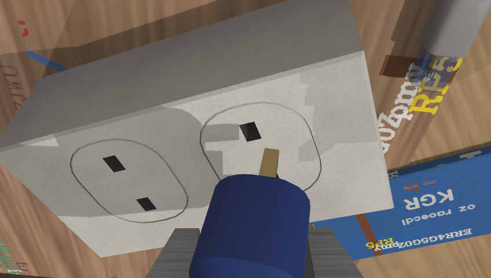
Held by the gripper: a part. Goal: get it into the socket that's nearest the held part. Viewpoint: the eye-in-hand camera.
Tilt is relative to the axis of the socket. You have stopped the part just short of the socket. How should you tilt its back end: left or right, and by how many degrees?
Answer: Right, 8°
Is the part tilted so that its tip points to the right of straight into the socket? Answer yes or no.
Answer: yes
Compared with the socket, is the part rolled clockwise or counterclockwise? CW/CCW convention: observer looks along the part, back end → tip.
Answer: Clockwise
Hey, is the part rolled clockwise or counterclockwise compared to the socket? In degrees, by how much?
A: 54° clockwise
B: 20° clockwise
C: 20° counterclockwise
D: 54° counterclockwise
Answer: B
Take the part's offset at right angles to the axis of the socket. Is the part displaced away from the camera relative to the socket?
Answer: No
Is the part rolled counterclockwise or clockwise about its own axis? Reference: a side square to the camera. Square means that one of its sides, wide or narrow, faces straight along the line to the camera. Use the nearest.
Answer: Counterclockwise
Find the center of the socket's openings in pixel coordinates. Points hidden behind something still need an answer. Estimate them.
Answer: [261, 156]
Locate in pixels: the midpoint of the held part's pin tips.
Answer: [270, 182]
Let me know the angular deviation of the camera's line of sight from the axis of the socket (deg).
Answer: 45°
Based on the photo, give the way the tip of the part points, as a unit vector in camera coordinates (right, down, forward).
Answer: [0.19, -0.66, 0.72]
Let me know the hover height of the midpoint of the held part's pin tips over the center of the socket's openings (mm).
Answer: 11.7 mm
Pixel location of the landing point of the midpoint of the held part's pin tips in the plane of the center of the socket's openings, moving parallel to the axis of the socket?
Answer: [270, 154]
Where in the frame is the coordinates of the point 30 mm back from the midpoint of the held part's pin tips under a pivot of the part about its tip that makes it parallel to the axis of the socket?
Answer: [269, 275]
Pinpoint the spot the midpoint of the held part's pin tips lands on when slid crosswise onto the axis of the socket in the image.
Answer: [261, 184]
